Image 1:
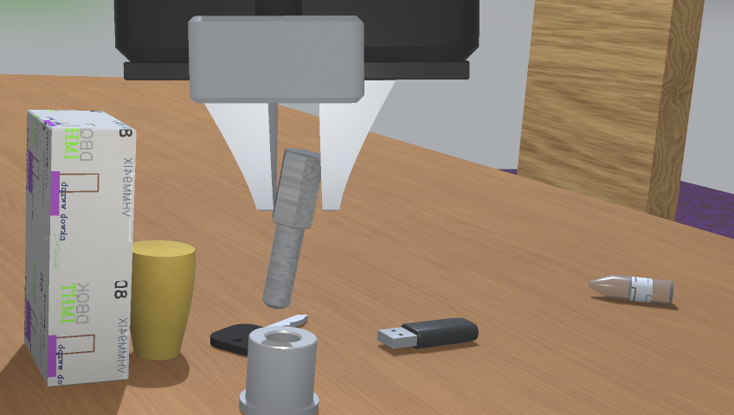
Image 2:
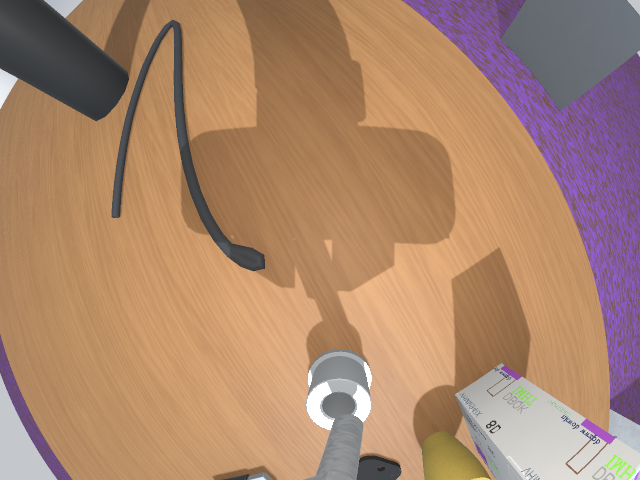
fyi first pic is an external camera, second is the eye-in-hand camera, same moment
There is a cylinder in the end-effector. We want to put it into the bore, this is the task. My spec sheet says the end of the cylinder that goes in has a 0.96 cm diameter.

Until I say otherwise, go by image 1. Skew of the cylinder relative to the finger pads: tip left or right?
Left

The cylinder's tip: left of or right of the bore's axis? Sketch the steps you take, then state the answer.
Tip at (275,305), bore at (283,336)
Gap along the axis ≈ 10.7 mm
Pushed straight in, it lands at (273,335)
Its miss has a component of 9.7 px left
Scale that way ≈ 2.96 px/mm
Offset = 9.7 / 2.96 = 3.3 mm
=> Left

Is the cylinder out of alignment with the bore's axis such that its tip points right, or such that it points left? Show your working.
Tip at (275,305)
50 mm back along its center line: (303,162)
If it were straight, that would be at (284,159)
The difference has a component of 18.9 px right
At about 3.05 px/mm, that's 18.9 / 3.05 = 6.2 mm
Its back end leans asin(6.2 / 50) = 7° that way, so its tip points left
=> Left

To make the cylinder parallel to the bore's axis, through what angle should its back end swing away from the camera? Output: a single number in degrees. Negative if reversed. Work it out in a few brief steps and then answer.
If it were straight, the cylinder would be seen about 73° from end-on
It's seen about 73° from end-on
Its back end leans 73 - 73 = 0°
=> 0
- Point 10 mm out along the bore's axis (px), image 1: (285,308)
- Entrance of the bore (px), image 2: (338,407)
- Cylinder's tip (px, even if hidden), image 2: (348,423)
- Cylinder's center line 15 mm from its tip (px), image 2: (341,453)
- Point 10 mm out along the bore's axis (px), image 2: (338,422)
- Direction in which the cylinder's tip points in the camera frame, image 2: [0.20, 0.06, 0.98]
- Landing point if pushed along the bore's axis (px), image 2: (348,406)
